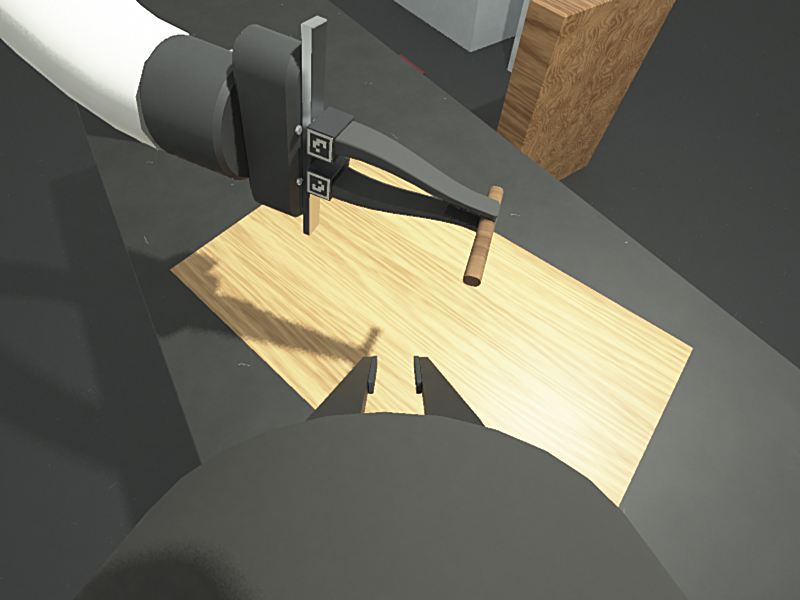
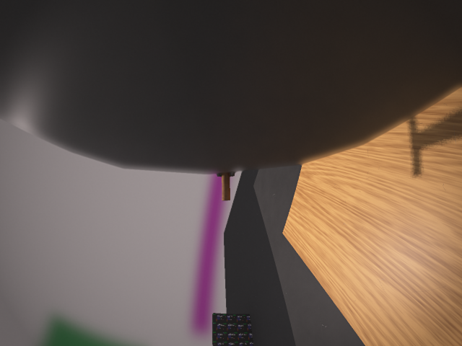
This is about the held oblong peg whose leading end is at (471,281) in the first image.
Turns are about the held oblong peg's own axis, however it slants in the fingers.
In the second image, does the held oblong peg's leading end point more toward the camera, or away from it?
Away
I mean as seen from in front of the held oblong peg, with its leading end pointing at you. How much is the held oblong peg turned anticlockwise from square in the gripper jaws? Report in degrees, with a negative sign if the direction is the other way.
9
